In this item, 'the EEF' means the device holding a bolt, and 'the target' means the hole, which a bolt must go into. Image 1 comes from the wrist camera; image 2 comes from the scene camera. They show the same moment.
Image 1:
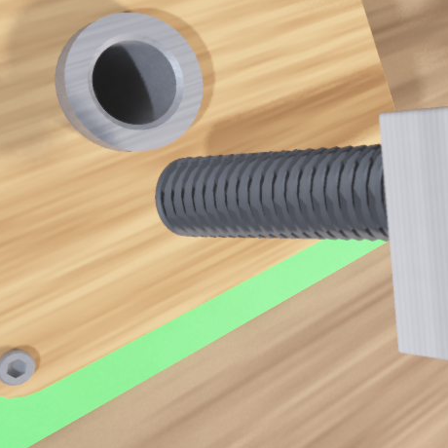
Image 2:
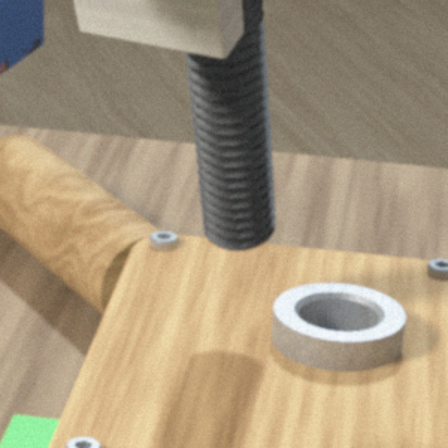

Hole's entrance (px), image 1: x=137, y=82
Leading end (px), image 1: x=185, y=197
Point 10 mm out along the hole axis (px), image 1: x=161, y=76
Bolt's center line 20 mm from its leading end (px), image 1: x=288, y=194
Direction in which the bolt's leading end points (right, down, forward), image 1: [-0.84, 0.02, 0.55]
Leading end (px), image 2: x=240, y=228
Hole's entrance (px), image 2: x=339, y=311
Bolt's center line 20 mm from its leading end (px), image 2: x=232, y=130
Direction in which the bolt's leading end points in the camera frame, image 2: [0.09, 0.67, 0.74]
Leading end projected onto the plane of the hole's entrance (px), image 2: x=235, y=290
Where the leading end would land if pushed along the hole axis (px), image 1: x=158, y=194
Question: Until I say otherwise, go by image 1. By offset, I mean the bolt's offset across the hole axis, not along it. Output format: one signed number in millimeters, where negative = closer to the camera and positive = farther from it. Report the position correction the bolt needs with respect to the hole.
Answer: -1.3
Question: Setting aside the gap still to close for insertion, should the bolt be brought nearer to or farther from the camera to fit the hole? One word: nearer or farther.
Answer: nearer
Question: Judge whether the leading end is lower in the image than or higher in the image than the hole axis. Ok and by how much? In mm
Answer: 17.8 mm lower
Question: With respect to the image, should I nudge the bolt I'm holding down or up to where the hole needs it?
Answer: up
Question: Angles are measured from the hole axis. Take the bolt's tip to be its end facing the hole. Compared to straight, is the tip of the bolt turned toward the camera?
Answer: Yes
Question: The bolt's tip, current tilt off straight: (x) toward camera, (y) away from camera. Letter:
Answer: x
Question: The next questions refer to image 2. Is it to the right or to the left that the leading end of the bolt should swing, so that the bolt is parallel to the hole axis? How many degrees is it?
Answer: 5.9° left
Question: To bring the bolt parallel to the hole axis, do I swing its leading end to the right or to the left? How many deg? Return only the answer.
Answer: 5.9° left
